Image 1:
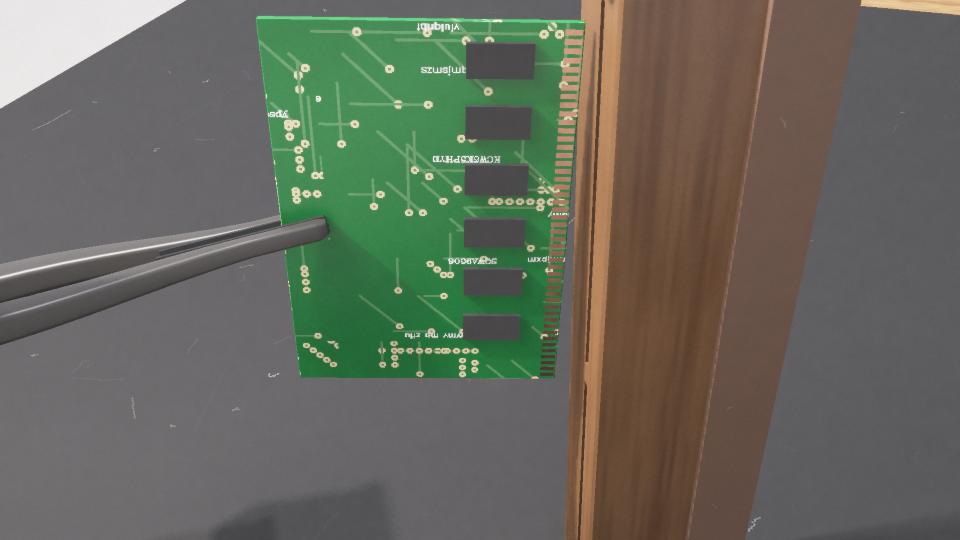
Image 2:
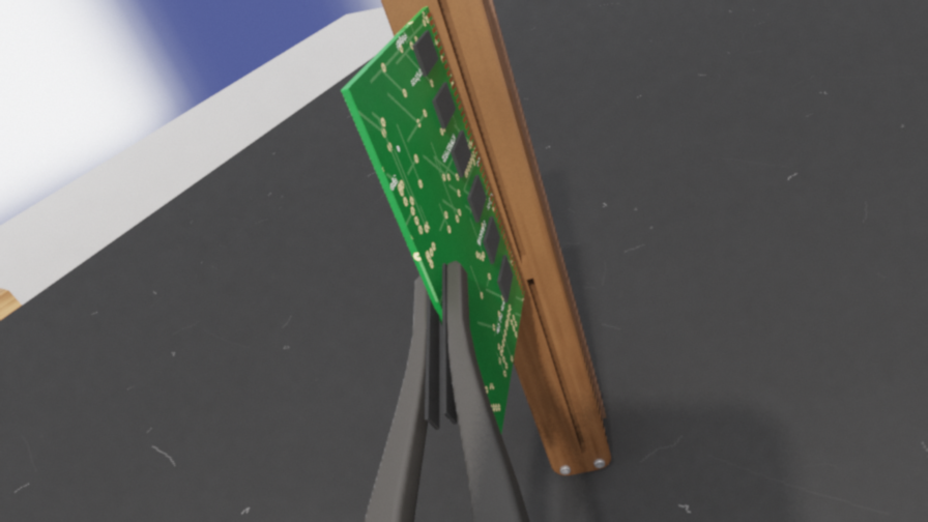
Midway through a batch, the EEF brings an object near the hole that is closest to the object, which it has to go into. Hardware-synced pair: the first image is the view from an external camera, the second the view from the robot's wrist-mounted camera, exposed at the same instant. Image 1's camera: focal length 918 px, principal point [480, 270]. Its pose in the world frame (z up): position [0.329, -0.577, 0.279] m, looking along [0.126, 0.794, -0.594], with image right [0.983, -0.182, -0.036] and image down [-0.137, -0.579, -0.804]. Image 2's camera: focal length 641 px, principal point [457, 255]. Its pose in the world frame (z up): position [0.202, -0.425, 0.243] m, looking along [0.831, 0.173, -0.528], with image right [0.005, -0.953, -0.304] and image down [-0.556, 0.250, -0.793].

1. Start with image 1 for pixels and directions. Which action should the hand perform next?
Swing the object's rear end 8° toward the bottom of the picture and 6° toward the viewer, pivoting on its leading end. Shift the object 2.5 mm toward the top of the picture and 6.2 mm toward the viewer. Then push it straight in.
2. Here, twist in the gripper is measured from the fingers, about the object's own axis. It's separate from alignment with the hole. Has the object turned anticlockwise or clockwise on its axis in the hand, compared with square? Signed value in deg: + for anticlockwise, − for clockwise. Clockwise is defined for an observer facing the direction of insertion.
-9
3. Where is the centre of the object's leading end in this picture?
[567, 221]
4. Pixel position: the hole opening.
[593, 207]
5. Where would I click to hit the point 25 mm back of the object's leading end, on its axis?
[460, 221]
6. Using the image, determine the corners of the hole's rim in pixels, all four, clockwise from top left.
[601, 5], [604, 9], [588, 363], [585, 357]
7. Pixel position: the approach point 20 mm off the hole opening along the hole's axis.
[507, 218]
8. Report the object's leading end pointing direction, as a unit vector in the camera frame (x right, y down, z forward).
[1.00, 0.01, 0.02]
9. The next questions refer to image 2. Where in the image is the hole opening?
[485, 139]
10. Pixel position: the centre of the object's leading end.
[479, 165]
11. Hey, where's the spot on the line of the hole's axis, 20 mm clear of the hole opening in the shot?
[488, 168]
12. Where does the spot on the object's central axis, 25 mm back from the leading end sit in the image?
[465, 205]
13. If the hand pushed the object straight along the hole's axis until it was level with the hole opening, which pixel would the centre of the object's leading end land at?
[479, 158]
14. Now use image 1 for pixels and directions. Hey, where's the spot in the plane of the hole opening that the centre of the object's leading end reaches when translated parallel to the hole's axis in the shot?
[588, 219]
